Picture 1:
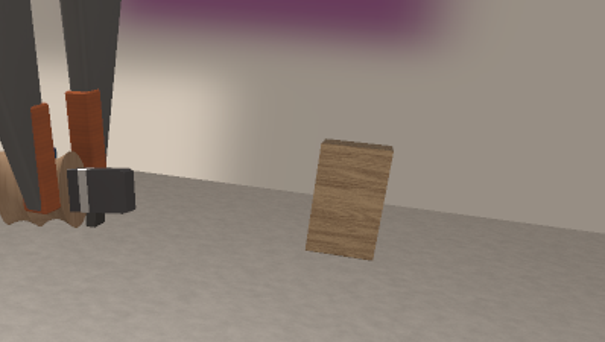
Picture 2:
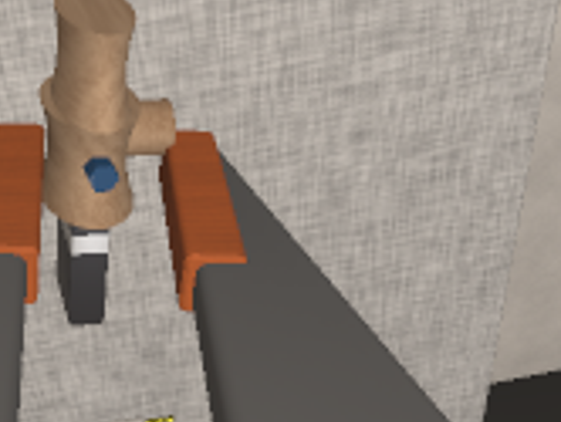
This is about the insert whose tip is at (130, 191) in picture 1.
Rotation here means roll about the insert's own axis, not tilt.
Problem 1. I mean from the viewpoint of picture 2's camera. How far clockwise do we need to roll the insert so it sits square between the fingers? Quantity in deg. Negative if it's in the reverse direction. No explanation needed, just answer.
9
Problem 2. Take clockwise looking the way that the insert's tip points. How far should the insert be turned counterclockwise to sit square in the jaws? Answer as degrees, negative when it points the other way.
-9
